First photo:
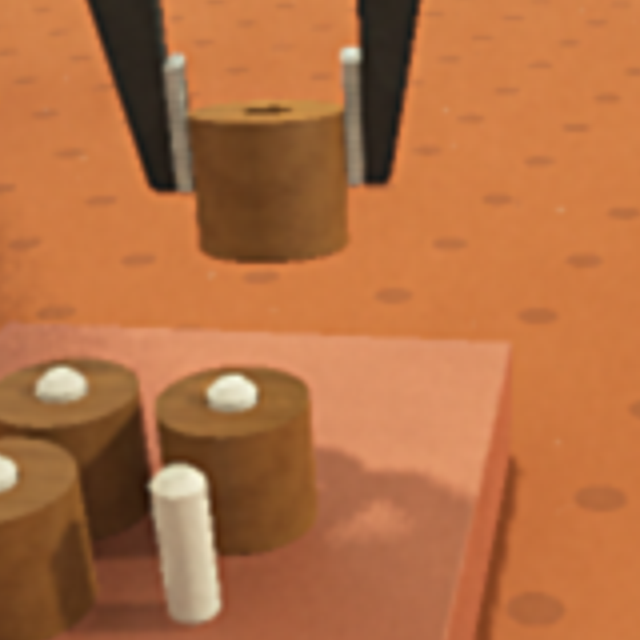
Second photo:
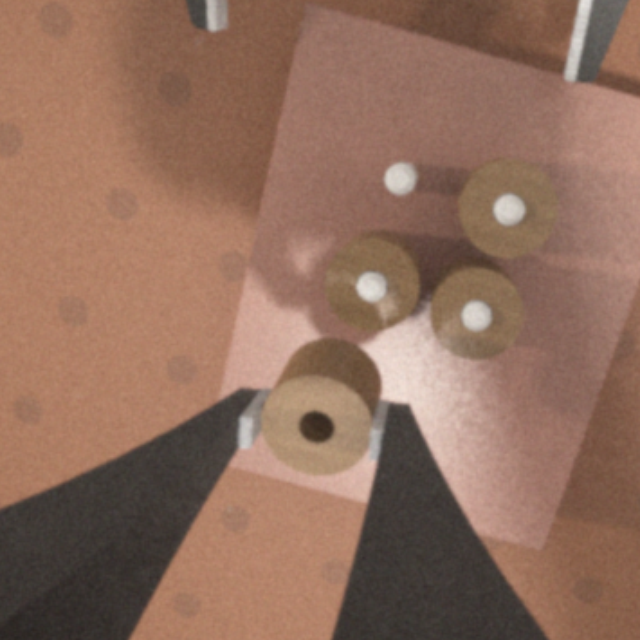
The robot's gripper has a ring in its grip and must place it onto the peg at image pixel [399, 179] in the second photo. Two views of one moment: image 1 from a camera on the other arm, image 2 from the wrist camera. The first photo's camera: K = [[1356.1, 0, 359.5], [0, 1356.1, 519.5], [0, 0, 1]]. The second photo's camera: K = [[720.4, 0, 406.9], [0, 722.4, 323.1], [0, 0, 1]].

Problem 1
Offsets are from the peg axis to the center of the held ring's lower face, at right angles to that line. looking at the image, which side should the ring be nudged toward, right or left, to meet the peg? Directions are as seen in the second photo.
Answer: right
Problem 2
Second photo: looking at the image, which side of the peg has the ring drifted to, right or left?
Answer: left
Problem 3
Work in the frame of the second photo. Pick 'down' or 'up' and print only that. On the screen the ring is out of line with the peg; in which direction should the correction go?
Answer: up
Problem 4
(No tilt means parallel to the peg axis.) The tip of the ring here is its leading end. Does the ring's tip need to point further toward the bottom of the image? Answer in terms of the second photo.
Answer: Yes
